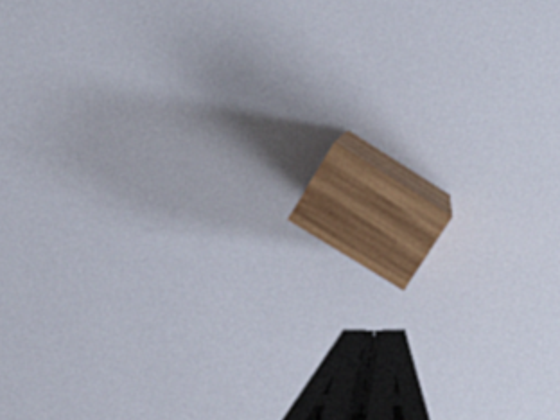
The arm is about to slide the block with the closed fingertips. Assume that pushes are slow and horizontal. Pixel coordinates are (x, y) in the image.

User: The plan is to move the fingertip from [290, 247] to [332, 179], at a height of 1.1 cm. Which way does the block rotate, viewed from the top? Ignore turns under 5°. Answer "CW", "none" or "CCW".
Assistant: CW
